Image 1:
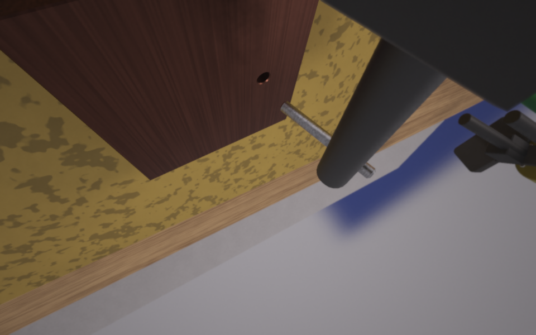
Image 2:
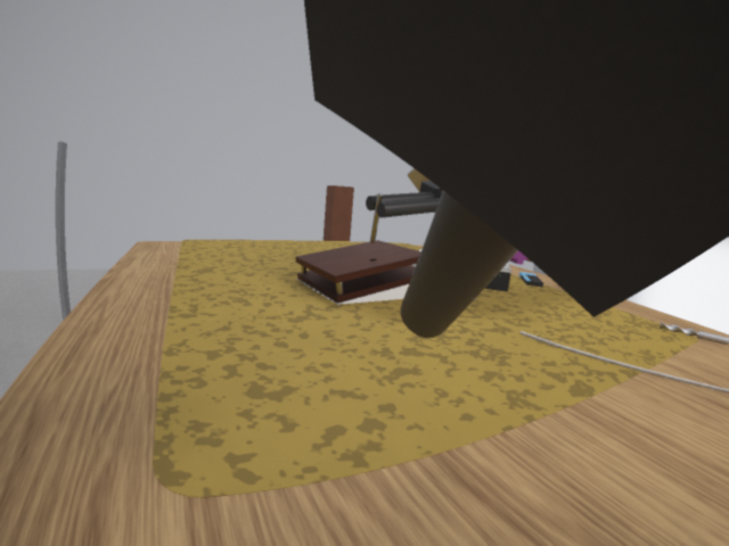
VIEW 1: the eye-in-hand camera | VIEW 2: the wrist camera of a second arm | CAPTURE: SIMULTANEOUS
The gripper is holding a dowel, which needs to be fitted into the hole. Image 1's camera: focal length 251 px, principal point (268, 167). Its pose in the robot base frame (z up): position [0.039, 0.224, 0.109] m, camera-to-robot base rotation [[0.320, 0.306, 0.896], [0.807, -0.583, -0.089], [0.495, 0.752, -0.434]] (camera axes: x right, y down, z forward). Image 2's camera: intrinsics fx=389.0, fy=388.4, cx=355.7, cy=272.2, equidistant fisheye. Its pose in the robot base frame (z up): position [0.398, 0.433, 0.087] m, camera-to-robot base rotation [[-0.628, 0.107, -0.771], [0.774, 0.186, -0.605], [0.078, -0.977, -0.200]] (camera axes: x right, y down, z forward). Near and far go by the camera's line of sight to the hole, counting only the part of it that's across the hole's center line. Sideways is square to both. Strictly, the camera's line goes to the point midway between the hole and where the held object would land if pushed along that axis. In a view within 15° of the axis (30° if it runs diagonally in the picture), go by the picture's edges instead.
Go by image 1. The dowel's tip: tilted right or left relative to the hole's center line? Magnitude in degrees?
17° left

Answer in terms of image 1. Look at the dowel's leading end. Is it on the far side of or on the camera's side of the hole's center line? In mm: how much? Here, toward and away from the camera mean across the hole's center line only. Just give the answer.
0.3 mm to the far side

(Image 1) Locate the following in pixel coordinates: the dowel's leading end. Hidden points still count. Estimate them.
(282, 104)

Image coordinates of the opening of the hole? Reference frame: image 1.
(263, 78)

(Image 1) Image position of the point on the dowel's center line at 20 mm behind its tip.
(320, 133)

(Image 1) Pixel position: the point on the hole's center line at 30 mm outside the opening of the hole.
(299, 132)

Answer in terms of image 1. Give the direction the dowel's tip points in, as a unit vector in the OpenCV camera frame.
[-0.73, -0.64, 0.25]

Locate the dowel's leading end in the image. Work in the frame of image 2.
(372, 242)

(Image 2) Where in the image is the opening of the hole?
(373, 259)

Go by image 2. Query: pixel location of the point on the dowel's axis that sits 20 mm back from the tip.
(375, 221)

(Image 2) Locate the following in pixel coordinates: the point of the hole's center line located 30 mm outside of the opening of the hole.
(370, 226)

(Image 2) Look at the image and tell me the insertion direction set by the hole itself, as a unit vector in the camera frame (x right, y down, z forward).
[0.08, 0.96, 0.28]

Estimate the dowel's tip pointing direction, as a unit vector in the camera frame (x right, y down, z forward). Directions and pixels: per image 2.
[-0.13, 0.86, 0.49]

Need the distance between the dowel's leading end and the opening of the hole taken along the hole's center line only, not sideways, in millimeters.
15.5

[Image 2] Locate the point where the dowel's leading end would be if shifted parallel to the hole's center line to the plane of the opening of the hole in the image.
(373, 260)

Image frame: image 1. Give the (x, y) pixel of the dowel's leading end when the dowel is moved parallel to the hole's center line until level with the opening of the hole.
(264, 77)

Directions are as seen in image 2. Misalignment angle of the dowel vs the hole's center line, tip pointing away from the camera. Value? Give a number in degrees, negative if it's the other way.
13

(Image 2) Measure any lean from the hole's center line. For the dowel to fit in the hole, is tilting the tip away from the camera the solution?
No
